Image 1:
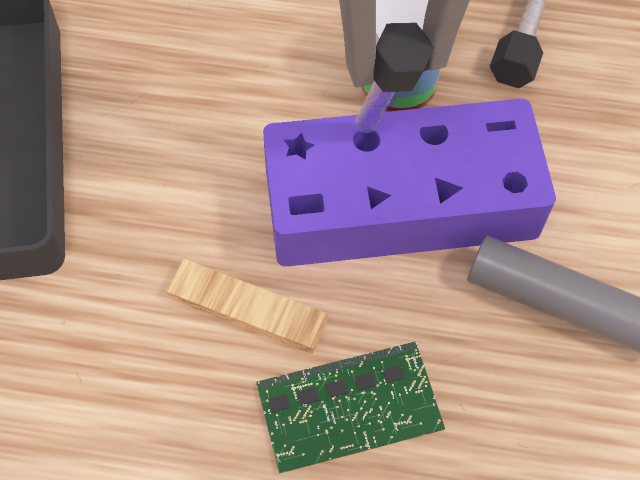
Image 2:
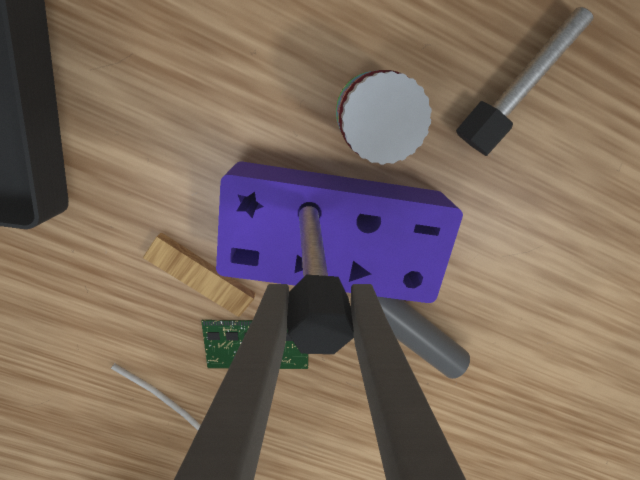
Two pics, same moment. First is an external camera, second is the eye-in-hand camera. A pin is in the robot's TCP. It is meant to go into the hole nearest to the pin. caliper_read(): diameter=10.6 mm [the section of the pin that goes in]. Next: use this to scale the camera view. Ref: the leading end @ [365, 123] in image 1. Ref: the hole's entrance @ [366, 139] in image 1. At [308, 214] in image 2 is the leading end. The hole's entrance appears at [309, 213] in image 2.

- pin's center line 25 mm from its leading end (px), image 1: [376, 102]
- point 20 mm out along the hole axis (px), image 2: [308, 225]
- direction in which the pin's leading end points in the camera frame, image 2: [-0.08, -0.58, 0.81]
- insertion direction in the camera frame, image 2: [0.00, -0.39, 0.92]
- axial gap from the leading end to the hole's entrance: 10.2 mm
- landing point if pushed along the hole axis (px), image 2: [309, 208]
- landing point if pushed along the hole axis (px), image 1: [364, 135]

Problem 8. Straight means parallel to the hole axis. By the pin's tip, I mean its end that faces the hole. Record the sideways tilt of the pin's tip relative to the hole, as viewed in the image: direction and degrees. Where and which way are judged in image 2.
Left, 6°

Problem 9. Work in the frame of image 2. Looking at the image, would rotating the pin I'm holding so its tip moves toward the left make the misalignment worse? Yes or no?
Yes

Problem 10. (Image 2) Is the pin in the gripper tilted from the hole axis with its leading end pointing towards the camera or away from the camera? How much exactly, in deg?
12° towards

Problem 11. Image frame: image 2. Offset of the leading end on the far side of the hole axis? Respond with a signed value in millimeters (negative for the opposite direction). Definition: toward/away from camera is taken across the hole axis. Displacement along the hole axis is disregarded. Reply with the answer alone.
-2.9

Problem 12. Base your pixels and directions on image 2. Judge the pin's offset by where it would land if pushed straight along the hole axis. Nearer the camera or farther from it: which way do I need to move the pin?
Farther from it.

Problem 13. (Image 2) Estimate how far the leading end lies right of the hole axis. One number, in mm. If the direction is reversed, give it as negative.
-0.4

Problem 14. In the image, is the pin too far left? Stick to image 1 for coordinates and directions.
Yes

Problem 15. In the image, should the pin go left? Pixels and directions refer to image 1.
No
